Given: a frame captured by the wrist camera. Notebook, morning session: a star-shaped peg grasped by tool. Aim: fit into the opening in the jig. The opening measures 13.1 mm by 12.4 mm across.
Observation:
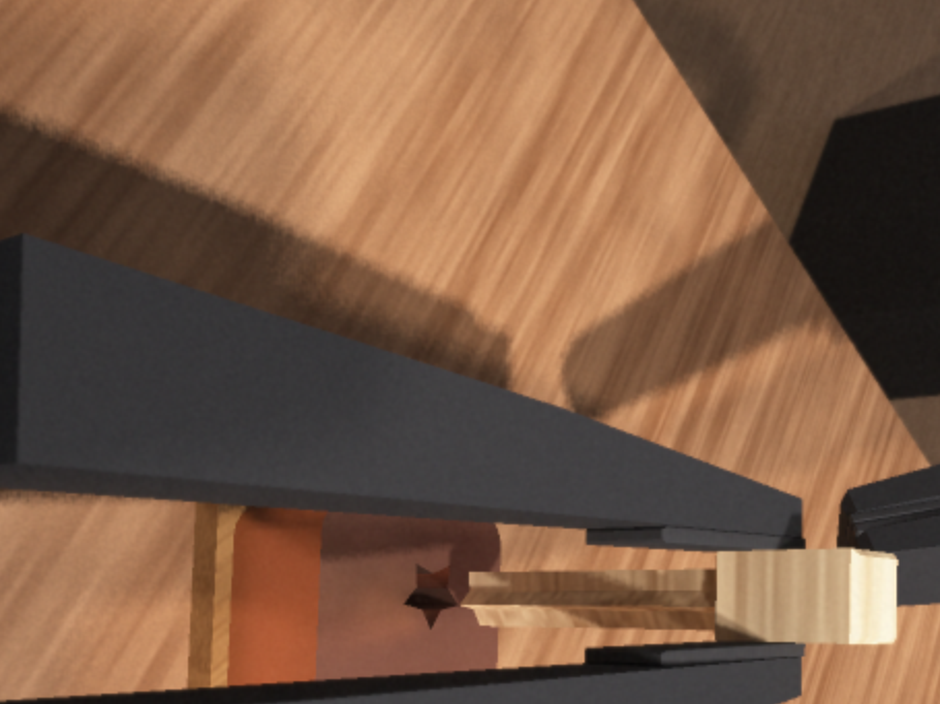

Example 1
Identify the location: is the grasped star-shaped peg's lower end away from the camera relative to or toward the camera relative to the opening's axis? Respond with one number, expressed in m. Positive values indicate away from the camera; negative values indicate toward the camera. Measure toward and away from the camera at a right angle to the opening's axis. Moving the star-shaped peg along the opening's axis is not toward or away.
0.0046
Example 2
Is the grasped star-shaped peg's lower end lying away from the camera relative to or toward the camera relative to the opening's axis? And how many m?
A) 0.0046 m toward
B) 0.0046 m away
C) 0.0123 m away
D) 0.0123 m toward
B
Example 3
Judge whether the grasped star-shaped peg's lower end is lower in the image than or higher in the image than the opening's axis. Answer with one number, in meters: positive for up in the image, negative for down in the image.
-0.0005
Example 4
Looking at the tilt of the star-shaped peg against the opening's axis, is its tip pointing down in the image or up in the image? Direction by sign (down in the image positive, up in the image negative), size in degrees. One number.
0
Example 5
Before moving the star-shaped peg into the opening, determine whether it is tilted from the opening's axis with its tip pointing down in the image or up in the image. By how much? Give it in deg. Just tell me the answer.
0 degrees
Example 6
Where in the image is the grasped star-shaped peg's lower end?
(481, 596)
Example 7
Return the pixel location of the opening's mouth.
(432, 593)
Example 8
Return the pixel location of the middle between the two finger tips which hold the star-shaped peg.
(769, 596)
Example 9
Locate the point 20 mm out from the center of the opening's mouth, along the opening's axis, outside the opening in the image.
(509, 593)
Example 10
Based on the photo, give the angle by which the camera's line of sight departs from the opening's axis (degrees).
41 degrees
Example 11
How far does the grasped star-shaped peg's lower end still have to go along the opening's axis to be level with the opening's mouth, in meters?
0.0081 m
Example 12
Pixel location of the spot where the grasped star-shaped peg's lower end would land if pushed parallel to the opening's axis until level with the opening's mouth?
(451, 596)
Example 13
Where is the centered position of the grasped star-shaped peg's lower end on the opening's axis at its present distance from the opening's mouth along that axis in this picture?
(462, 593)
